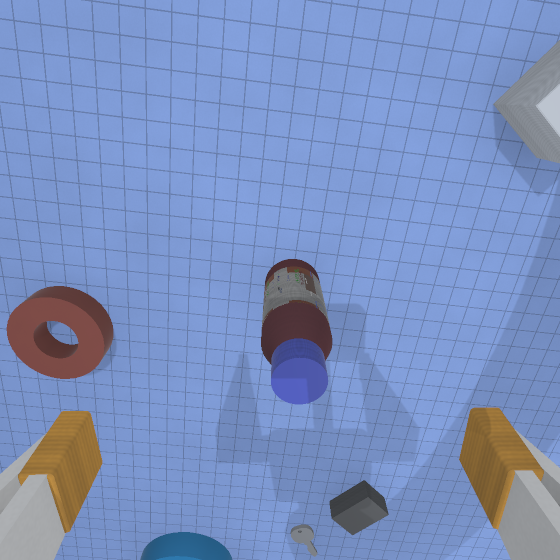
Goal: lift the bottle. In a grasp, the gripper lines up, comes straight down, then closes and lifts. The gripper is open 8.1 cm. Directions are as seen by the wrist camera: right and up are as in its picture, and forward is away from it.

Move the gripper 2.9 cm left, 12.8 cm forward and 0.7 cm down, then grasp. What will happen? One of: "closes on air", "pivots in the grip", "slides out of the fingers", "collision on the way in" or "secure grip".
collision on the way in

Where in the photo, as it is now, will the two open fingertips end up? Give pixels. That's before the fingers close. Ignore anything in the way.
[149, 360] and [302, 358]

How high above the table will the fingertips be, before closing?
9.6 cm

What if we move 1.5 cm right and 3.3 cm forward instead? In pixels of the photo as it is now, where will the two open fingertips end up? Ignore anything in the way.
[194, 396] and [464, 394]

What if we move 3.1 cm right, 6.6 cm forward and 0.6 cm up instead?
[256, 355] and [470, 353]

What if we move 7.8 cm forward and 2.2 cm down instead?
[181, 419] and [379, 417]

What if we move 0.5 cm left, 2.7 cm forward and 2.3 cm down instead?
[121, 481] and [404, 478]
